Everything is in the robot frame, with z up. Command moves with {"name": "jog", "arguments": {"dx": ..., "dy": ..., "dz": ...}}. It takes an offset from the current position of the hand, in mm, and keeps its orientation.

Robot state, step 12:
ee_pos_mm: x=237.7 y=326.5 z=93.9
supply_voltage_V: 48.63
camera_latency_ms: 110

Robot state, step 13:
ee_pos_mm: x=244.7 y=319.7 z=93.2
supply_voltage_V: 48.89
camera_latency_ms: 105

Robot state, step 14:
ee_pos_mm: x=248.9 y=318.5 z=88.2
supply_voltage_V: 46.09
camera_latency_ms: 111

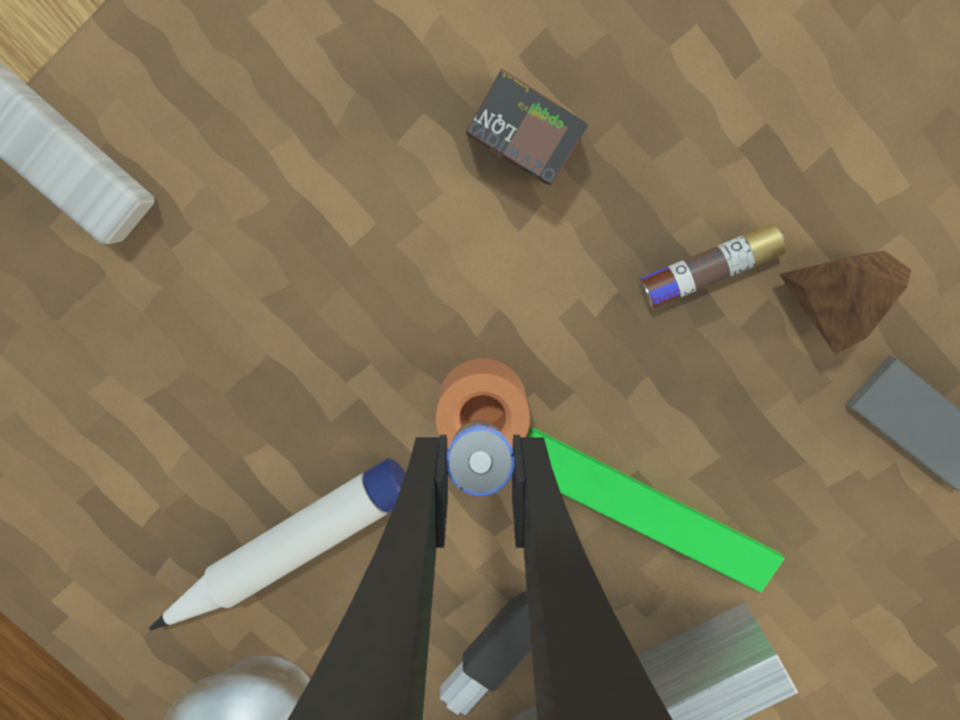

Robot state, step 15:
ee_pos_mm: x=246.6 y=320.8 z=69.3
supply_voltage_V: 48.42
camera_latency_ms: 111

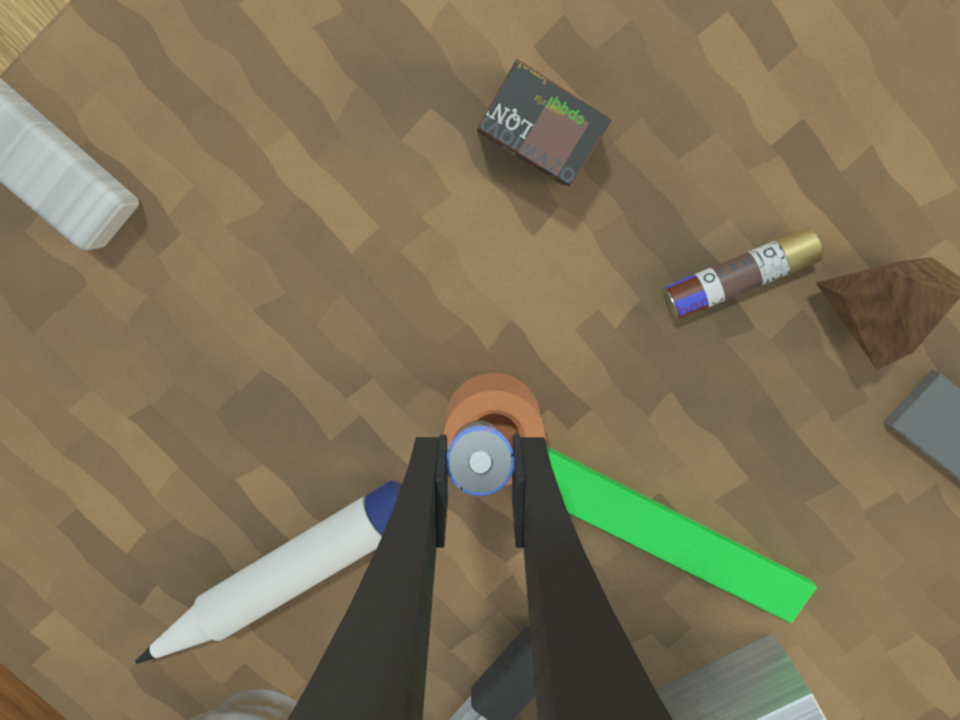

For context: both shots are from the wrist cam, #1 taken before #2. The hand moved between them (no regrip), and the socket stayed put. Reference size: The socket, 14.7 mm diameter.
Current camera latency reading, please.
111 ms
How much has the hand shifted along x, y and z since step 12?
x=8.9 y=-5.7 z=-24.6
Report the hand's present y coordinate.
320.8 mm
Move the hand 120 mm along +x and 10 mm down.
{"name": "jog", "arguments": {"dx": 120.0, "dy": 0.0, "dz": -10.0}}
